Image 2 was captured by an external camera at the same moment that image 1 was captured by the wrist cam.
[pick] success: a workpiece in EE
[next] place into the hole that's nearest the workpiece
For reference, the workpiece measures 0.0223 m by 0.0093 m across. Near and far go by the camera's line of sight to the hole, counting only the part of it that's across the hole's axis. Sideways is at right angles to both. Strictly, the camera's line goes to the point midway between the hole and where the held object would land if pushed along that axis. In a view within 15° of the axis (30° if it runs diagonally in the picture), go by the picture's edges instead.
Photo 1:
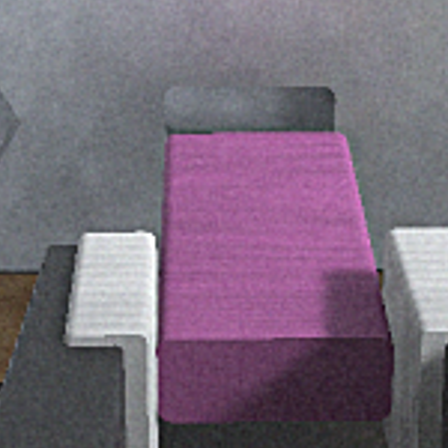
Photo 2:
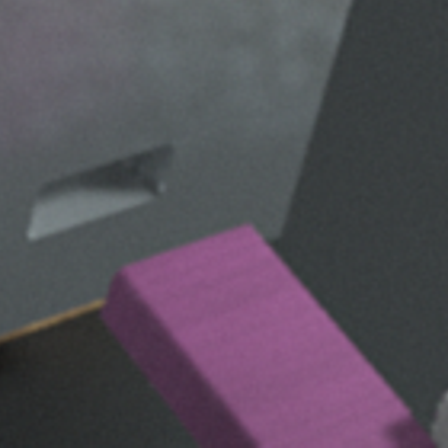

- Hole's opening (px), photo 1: (249, 121)
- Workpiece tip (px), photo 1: (255, 167)
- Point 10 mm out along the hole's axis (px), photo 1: (253, 148)
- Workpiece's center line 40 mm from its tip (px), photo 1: (272, 352)
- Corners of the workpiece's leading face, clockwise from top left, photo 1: (164, 134), (347, 132), (345, 200), (165, 202)
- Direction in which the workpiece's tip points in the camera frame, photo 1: [0.00, -0.37, 0.93]
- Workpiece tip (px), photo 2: (176, 271)
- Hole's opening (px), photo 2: (102, 190)
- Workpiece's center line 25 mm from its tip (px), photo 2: (297, 420)
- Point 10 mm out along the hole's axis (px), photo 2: (148, 239)
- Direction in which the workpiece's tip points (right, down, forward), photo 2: [-0.49, -0.56, 0.67]
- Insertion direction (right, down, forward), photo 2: [-0.51, -0.49, 0.70]
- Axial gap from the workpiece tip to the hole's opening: 16.0 mm
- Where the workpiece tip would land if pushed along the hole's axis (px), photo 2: (102, 191)
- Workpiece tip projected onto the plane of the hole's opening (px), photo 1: (249, 122)

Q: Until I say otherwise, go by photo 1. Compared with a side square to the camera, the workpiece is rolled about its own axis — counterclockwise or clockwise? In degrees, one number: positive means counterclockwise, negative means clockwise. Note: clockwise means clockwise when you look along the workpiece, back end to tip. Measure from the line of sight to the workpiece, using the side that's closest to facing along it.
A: -5

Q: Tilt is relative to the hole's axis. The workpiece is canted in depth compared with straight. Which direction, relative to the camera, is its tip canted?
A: Toward the camera

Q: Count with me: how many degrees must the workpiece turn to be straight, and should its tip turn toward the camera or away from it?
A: 4 degrees, away from the camera.

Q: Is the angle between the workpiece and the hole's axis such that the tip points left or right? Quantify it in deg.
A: Right, 1 degree
